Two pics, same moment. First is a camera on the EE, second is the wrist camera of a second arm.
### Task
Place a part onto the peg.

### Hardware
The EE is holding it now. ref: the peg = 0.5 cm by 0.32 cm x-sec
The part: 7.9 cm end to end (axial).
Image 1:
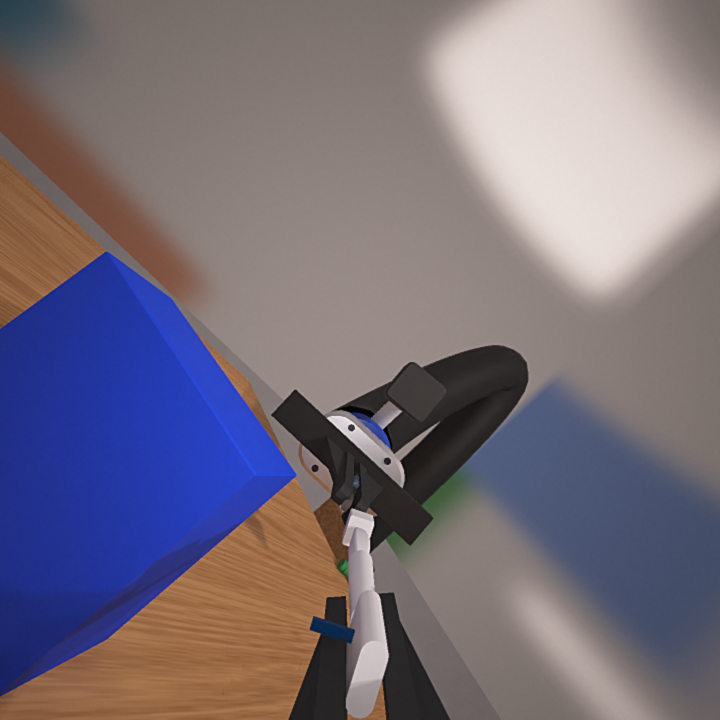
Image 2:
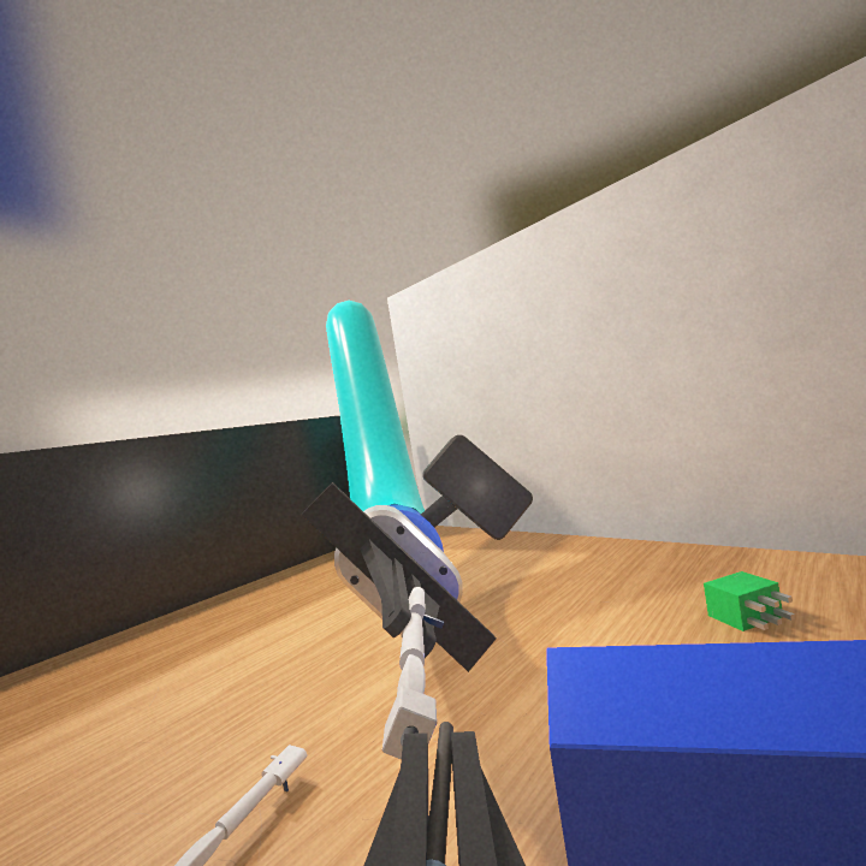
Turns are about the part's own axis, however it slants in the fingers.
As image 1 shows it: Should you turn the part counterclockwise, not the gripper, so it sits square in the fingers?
Yes
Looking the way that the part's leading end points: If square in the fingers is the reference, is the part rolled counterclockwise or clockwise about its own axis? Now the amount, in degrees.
Clockwise, 21.5 degrees
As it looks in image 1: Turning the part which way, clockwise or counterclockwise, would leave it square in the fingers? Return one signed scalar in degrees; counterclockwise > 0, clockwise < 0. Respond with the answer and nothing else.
21.5
